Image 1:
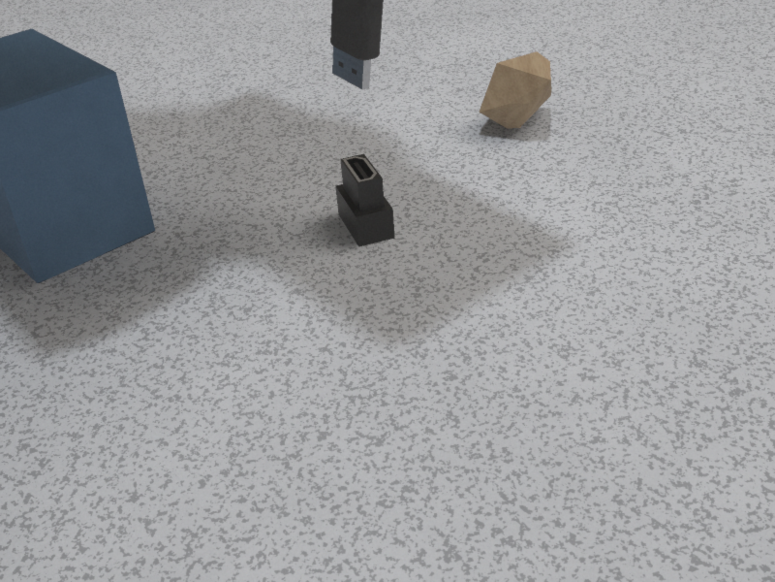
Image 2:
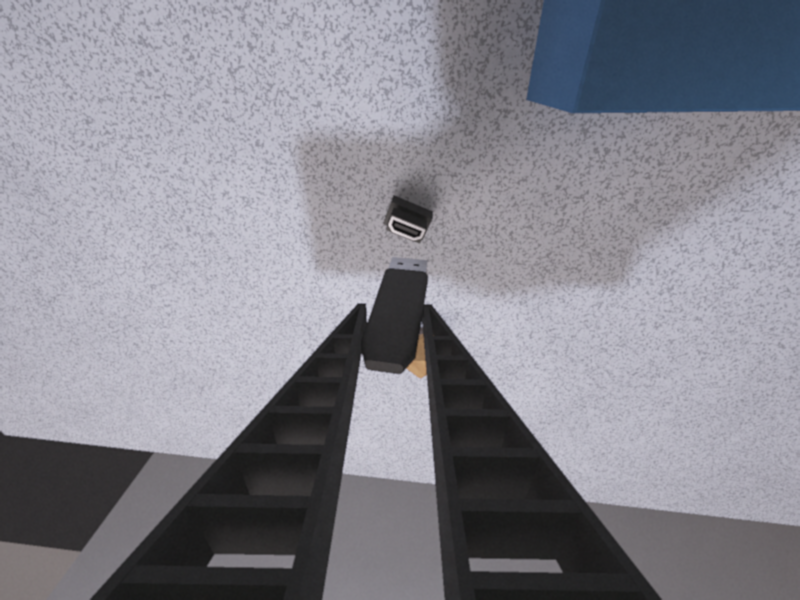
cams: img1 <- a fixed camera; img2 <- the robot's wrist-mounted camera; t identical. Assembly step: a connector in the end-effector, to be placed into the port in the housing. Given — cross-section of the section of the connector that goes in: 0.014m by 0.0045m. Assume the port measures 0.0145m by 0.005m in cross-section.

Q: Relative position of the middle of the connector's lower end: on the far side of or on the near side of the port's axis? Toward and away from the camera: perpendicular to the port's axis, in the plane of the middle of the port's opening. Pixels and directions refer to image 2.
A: far side
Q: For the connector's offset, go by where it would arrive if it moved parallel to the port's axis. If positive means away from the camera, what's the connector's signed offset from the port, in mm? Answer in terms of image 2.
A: +2.1 mm
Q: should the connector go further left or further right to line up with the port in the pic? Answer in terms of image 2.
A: further left
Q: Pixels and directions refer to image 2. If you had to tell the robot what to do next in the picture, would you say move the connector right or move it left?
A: I'd say move it left.
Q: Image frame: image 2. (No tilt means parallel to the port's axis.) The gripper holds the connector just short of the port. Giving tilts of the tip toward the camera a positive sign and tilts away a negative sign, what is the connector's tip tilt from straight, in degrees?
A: +7°
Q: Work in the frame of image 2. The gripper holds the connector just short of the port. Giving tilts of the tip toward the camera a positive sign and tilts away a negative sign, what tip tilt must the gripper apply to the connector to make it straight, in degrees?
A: -7°
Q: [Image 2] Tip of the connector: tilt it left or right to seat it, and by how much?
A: Left by 4°
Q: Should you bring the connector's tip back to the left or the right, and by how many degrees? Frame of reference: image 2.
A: The left, 4°
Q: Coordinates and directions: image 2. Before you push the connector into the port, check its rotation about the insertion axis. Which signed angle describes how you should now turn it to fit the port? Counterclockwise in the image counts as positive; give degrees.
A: -21°
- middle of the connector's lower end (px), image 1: (352, 80)
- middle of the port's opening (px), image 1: (360, 168)
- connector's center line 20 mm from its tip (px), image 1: (356, 12)
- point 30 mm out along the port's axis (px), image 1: (352, 74)
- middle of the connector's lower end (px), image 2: (409, 262)
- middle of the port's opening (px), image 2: (406, 229)
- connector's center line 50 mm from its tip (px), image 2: (384, 365)
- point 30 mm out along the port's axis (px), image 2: (400, 261)
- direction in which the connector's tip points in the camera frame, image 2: [0.17, -0.66, 0.73]
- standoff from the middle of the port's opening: 0.0264 m
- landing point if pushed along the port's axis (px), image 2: (413, 235)
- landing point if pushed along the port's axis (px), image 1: (360, 161)
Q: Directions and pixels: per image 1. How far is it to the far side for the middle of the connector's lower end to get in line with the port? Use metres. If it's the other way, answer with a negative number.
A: -0.0042
